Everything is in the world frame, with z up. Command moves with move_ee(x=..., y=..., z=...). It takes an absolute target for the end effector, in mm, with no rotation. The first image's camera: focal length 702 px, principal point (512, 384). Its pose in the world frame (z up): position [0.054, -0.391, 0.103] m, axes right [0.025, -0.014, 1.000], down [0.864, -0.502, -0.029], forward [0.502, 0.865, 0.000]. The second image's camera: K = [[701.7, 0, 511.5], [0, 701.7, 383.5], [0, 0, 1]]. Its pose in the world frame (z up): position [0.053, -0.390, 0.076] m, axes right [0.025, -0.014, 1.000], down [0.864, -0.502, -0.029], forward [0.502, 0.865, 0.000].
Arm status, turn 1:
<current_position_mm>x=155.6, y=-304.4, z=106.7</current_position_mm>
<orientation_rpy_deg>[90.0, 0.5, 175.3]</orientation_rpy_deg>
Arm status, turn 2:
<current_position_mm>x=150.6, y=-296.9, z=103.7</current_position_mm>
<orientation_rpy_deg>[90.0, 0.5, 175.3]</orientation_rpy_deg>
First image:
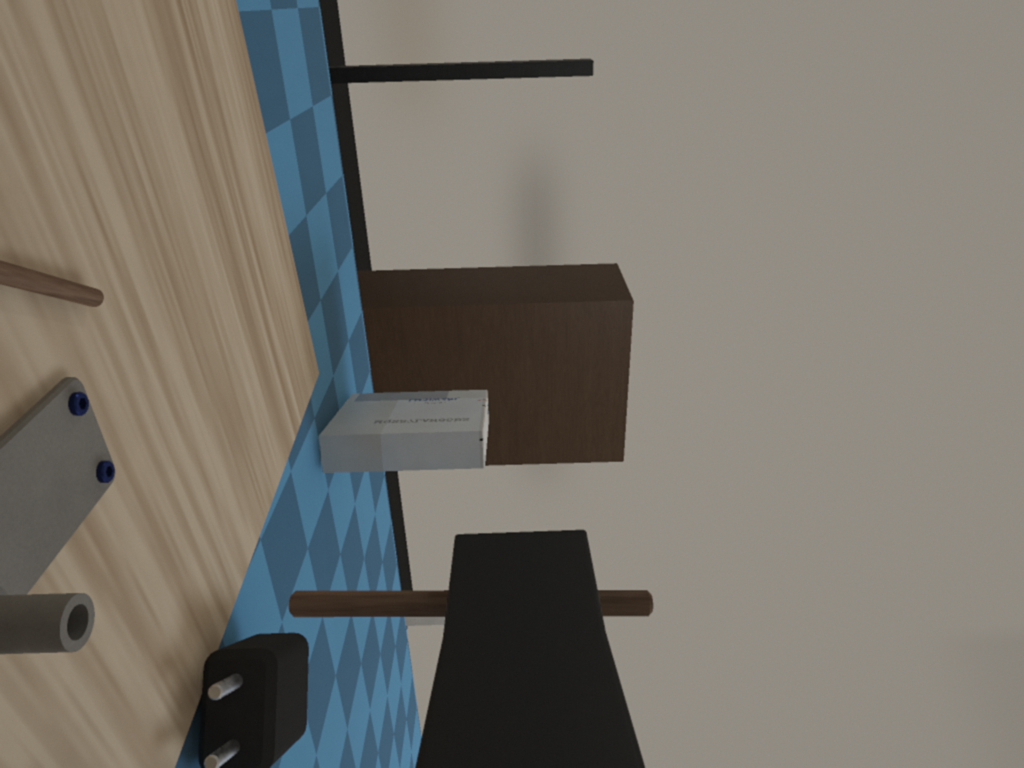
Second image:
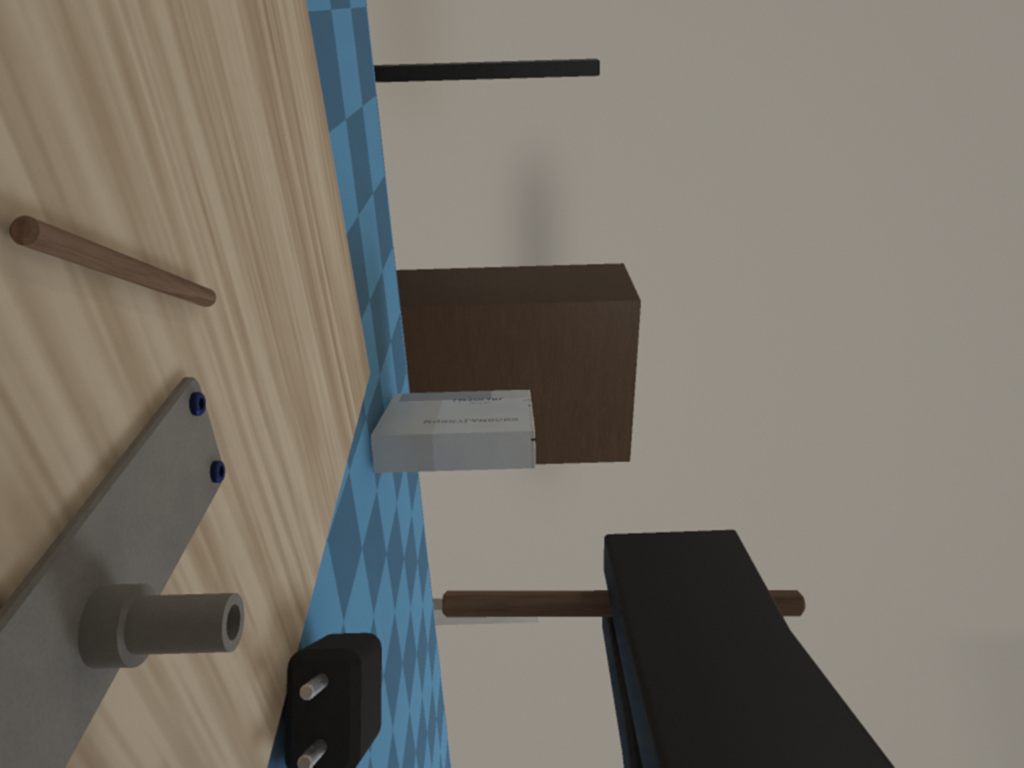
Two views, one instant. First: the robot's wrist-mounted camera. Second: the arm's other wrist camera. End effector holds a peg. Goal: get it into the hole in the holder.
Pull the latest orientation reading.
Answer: [90.0, 0.5, 175.3]
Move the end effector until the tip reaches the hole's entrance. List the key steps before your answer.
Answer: Now at x=150.6, y=-296.9, z=103.7
Move by x=-0.7, y=-3.3, z=-35.6
x: 150.6 - 0.7 = 149.9
y: -296.9 - 3.3 = -300.2
z: 103.7 - 35.6 = 68.1
So: move_ee(x=149.9, y=-300.2, z=68.1)
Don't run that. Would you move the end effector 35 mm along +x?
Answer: move_ee(x=185.6, y=-296.9, z=103.7)
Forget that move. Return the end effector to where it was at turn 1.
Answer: move_ee(x=155.6, y=-304.4, z=106.7)
